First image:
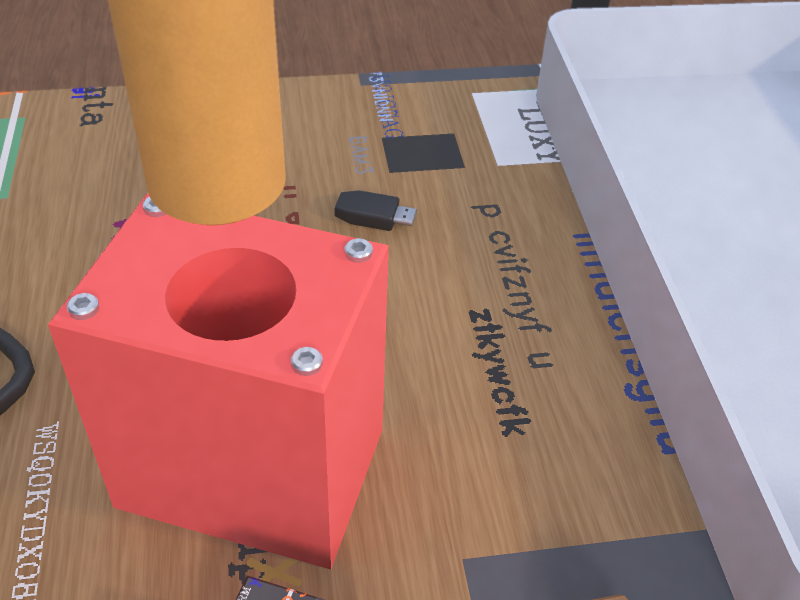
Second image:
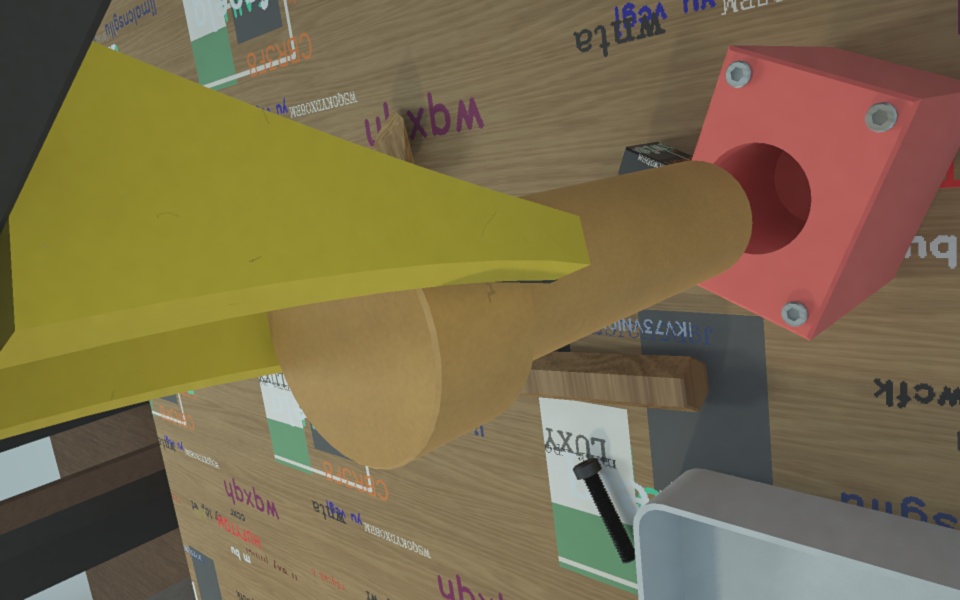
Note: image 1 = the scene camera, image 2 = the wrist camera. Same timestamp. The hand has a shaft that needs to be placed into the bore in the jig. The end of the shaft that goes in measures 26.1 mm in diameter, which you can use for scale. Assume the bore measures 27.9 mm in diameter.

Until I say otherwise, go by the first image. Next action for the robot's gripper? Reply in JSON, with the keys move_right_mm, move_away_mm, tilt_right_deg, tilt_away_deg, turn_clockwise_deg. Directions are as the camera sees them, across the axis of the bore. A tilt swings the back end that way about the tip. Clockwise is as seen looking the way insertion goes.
{"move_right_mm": -0.3, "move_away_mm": 0.1, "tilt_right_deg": 0, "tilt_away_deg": 0, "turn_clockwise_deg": 0}
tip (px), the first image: [218, 187]
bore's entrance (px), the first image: [231, 292]
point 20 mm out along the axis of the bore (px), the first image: [221, 221]
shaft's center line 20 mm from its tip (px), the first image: [205, 98]
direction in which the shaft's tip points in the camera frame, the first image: [-0.03, 0.69, 0.72]
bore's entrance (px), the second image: [753, 199]
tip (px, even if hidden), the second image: [698, 218]
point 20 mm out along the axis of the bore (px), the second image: [717, 211]
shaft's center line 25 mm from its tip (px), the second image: [639, 238]
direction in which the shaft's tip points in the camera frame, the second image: [0.68, -0.23, 0.69]
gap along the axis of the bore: 29 mm
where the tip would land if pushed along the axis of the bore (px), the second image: [753, 200]
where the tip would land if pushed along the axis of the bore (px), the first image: [232, 292]
